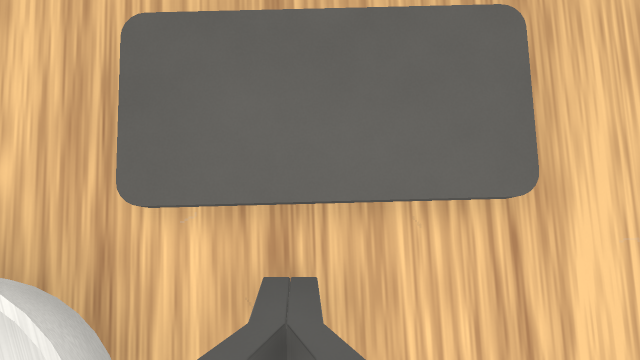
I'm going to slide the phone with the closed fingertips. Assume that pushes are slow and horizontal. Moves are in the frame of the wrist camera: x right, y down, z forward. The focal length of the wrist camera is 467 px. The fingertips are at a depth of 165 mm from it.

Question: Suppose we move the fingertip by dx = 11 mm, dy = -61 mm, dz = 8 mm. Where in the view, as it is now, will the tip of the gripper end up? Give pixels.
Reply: (321, 129)

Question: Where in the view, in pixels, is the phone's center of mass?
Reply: (325, 105)

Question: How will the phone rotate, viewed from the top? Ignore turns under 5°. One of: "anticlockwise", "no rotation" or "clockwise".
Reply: no rotation
